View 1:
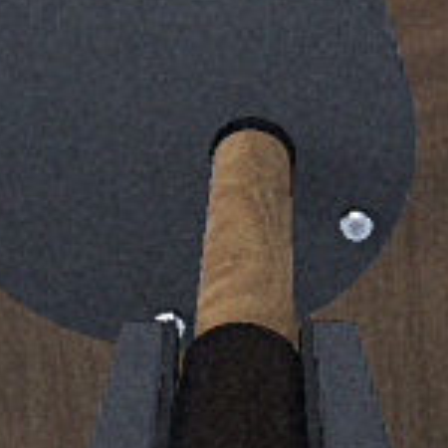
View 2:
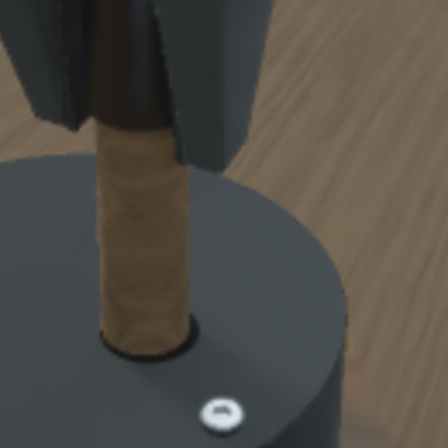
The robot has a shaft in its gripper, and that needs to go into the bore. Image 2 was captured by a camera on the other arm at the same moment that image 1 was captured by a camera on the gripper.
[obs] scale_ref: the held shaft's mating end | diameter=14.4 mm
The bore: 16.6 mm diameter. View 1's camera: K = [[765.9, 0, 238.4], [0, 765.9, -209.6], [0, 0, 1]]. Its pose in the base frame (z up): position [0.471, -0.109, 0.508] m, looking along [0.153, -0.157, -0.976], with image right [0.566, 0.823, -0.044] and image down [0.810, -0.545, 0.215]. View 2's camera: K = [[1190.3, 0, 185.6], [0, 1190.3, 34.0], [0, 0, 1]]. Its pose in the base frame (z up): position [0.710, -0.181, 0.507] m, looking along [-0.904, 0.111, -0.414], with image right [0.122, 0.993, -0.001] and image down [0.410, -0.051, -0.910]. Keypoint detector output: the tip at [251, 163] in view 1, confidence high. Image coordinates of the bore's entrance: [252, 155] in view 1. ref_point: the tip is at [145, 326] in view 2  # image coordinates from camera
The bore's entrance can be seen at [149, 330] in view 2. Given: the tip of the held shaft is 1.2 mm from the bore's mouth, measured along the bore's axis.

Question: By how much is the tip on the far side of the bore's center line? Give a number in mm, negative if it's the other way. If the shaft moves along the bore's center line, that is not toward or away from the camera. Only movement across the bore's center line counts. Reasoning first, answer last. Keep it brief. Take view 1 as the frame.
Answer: View 1: tip at [251, 163], bore at [252, 155]
View 2: tip at [145, 326], bore at [149, 330]
Let g be the gap along the axis, d the offset away from view 1's camera, and s the offset to the right in view 1
s ≈ -0.2 mm
In view 1 it looks 1.5 mm out along the axis: 0.61 g + 0.79 d = 1.5
In view 2 it looks 0.6 mm out along the axis: 0.78 g - 0.53 d - 0.32 s = 0.6
Solving: g = 1.3 mm, d = 0.9 mm
Answer: 0.9
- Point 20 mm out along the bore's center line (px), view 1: [249, 237]
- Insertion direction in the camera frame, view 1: [0.04, -0.22, 0.98]
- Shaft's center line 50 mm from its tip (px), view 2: [141, 52]
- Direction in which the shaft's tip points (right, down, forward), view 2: [0.00, 0.91, 0.41]
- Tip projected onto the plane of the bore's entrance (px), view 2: [146, 332]
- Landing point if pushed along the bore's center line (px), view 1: [251, 159]

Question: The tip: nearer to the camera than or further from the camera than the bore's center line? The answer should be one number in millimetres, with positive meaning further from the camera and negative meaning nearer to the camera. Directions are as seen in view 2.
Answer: -0.6

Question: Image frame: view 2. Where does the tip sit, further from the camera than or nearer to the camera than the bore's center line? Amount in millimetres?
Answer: Nearer, 0.6 mm
